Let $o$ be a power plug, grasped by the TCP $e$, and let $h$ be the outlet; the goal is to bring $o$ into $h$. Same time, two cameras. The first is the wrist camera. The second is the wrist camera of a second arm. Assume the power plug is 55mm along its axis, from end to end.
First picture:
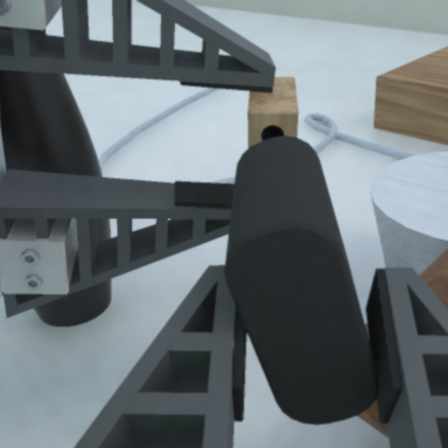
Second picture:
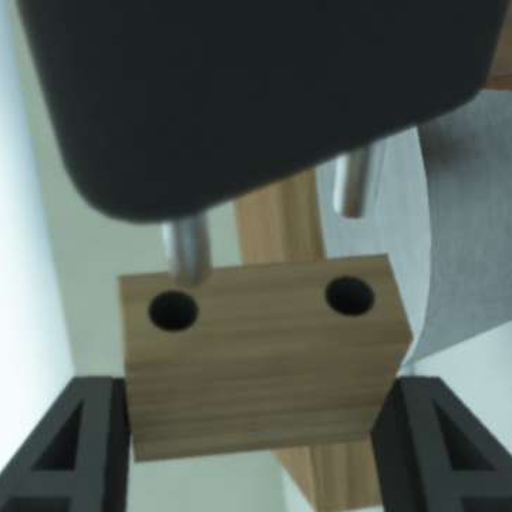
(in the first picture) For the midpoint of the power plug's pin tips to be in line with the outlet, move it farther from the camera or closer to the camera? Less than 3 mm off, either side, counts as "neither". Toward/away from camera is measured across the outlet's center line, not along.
neither
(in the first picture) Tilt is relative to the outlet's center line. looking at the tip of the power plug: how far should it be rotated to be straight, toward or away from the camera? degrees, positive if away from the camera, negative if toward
-5°
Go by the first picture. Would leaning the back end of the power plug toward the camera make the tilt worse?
Yes
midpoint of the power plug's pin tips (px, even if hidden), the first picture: [291, 189]
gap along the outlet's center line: 5 mm
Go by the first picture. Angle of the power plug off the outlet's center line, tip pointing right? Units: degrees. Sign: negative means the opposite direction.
-1
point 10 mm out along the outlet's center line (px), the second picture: [271, 242]
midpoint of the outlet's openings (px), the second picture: [262, 303]
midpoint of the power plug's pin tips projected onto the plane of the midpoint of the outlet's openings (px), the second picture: [269, 268]
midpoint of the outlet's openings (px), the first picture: [271, 173]
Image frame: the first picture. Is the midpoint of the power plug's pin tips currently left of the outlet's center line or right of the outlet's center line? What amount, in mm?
4 mm right
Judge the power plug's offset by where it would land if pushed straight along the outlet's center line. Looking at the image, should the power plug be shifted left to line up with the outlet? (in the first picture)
Yes
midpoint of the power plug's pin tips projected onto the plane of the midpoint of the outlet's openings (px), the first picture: [290, 179]
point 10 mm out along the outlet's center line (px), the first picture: [271, 194]
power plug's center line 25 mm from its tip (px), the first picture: [296, 240]
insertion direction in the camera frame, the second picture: [-0.02, 0.53, 0.85]
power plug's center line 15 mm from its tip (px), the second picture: [275, 128]
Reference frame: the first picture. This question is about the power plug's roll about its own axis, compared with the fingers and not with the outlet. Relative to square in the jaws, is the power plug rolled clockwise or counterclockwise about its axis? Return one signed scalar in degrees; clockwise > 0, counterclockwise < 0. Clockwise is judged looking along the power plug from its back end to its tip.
-18
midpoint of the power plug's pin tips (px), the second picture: [274, 239]
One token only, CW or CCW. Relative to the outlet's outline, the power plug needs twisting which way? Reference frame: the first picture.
CW
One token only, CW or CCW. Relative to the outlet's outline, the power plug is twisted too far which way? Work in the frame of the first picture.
CCW
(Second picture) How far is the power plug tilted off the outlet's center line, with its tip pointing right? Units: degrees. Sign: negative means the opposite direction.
5
